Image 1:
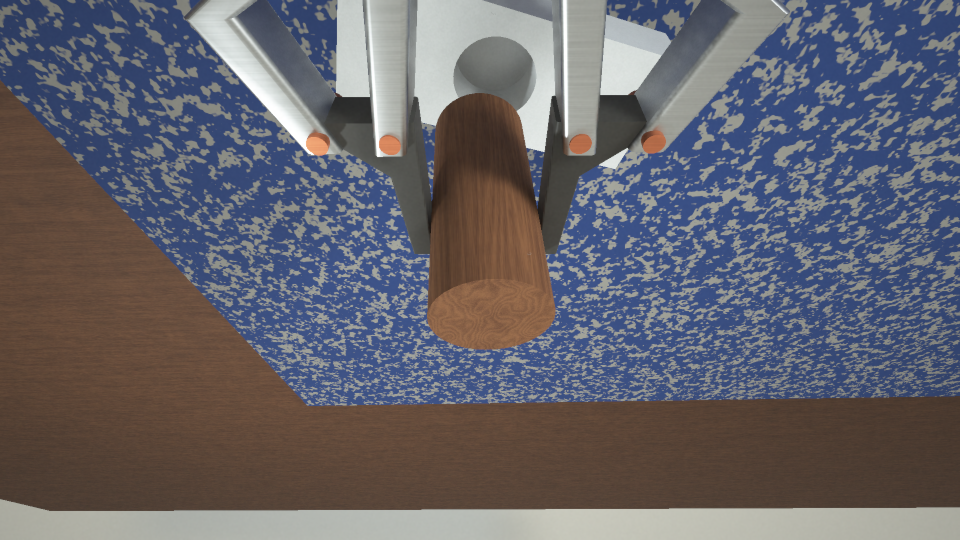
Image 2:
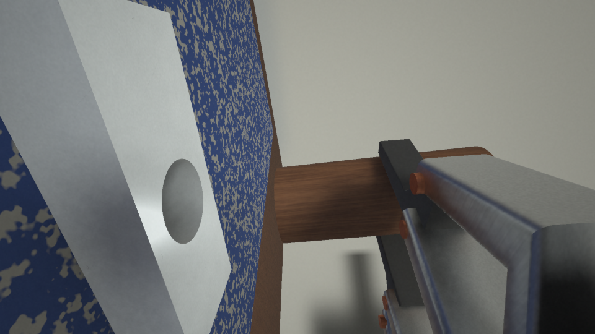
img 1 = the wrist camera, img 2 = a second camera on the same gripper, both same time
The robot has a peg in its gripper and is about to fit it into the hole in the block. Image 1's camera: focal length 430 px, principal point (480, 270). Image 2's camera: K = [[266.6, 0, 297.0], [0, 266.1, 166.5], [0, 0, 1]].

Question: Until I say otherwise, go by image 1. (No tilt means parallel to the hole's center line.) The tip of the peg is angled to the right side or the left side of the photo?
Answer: It is angled to the left side.
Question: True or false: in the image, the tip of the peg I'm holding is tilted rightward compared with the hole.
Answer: False
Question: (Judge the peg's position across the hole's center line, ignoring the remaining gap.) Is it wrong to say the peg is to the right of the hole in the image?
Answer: Yes
